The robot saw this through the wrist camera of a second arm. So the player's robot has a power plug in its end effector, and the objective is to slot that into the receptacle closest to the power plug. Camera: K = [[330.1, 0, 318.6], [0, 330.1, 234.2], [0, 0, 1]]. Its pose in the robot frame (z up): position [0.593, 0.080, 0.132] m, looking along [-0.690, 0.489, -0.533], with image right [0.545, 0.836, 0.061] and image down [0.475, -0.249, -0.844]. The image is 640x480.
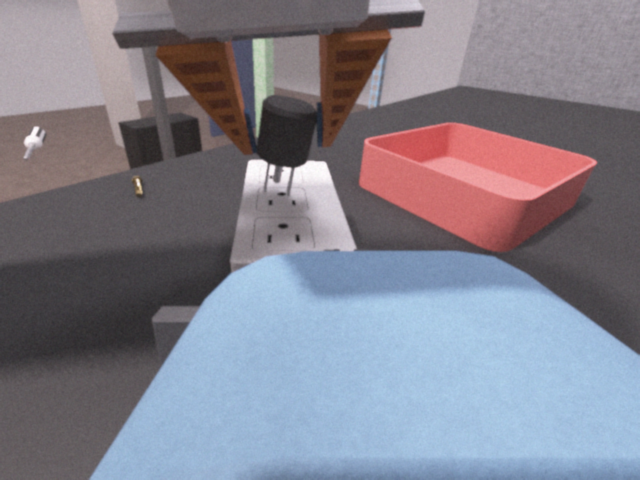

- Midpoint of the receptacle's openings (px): [282, 198]
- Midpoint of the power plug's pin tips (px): [276, 186]
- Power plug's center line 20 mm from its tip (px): [282, 154]
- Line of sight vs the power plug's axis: 60°
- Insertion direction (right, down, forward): [-0.06, 0.84, 0.53]
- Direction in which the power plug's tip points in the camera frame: [-0.23, 0.77, 0.59]
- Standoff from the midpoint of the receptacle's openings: 0.52 cm
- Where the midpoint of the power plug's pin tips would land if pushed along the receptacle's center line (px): [276, 195]
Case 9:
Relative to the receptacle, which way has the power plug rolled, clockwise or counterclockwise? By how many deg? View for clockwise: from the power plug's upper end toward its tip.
0°
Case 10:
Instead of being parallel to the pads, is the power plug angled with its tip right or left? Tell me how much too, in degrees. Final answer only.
16° left
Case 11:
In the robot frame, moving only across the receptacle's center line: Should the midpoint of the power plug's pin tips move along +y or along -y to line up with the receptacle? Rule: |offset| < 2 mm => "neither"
neither
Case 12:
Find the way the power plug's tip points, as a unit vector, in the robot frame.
[-0.17, -0.09, -0.98]
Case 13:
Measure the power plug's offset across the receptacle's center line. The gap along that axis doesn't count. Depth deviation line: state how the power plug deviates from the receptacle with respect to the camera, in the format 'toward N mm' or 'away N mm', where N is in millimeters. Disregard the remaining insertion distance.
away 4.1 mm
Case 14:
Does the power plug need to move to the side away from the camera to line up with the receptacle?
No
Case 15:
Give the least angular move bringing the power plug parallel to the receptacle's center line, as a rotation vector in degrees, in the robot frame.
[5, -10, 0]
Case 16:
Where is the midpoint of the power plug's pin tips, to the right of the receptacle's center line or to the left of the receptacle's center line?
Left
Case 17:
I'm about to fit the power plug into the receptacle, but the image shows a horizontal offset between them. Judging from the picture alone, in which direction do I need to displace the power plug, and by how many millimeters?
Right, 3.1 mm.
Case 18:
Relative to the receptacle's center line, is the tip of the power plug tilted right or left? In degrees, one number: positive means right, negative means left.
-9
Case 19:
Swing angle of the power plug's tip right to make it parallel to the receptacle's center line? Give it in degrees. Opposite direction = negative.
9
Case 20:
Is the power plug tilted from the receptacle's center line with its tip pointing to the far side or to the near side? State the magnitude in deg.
6° to the far side
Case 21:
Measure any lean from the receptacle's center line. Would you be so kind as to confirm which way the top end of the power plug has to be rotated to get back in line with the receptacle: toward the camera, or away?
Away
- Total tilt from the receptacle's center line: 11°
